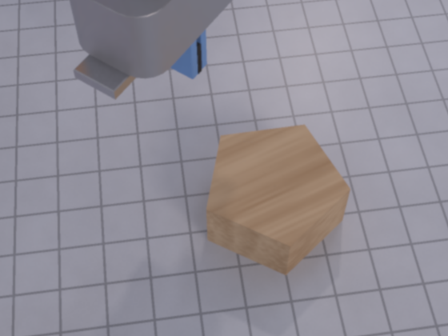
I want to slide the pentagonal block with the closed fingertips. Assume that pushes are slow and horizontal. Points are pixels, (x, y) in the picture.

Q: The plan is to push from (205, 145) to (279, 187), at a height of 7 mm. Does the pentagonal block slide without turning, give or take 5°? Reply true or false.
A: false
